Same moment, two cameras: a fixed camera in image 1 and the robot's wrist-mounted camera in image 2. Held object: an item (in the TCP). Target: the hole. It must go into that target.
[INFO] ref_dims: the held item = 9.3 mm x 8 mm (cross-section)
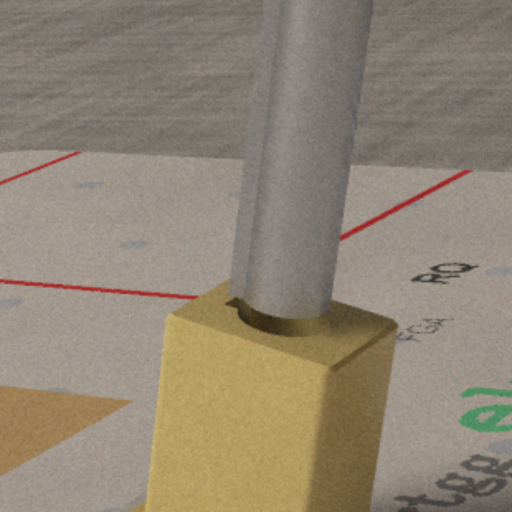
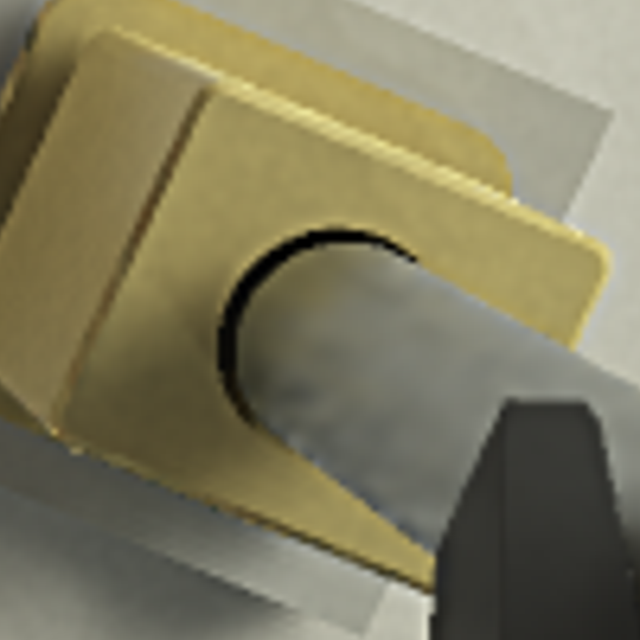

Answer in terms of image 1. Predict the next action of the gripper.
Turn the item 22° clockwise, as seen from its rear end. Then push it straight in.
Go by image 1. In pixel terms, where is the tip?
(286, 300)
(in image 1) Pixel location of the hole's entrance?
(284, 317)
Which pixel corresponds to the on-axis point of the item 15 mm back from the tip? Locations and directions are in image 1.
(307, 145)
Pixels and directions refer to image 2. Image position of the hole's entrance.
(332, 343)
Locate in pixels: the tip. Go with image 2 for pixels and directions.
(343, 349)
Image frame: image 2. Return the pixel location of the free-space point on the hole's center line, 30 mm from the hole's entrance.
(555, 490)
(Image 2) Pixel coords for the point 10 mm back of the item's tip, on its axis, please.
(410, 393)
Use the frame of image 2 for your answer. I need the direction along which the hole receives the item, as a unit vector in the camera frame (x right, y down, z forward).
[-0.01, -0.21, 0.98]
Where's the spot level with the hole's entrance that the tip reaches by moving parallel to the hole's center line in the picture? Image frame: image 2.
(332, 342)
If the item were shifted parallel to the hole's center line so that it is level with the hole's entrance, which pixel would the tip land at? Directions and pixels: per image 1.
(284, 317)
